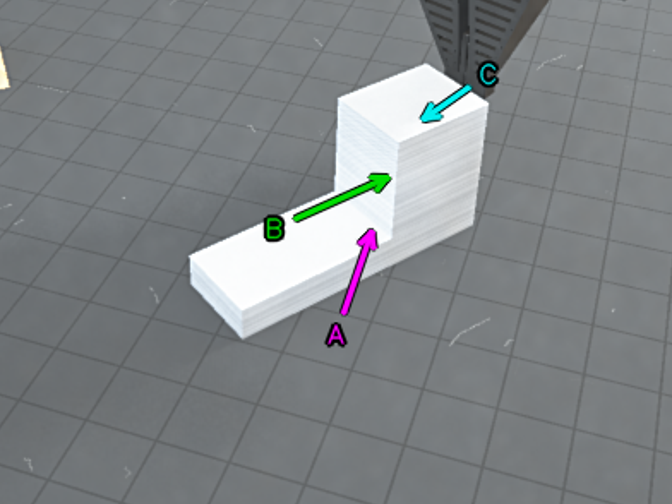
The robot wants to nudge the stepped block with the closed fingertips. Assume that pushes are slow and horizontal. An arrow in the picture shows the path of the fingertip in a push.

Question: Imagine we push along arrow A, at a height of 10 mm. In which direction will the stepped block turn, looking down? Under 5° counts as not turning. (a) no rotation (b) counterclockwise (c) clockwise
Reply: c
